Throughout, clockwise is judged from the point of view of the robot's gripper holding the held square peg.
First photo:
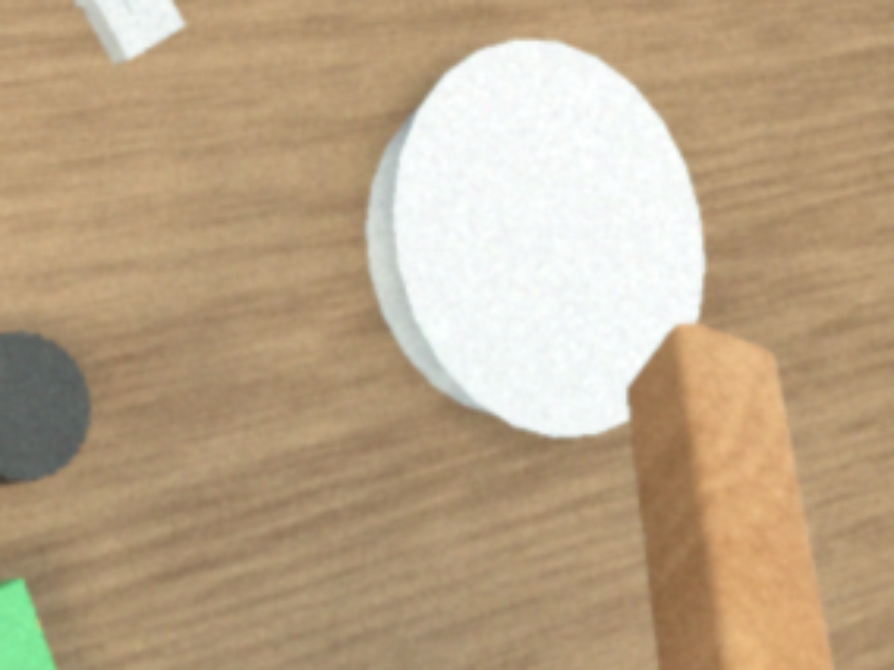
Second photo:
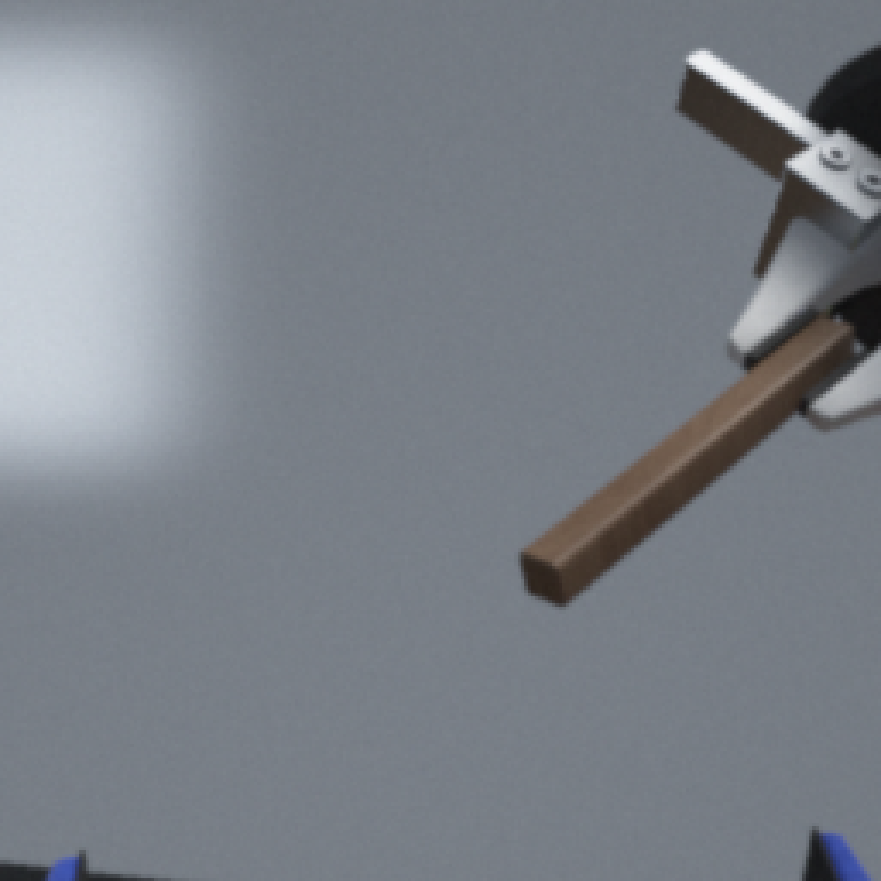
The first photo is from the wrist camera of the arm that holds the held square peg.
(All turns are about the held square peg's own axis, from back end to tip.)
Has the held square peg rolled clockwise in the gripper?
yes

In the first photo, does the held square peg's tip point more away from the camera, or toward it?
away
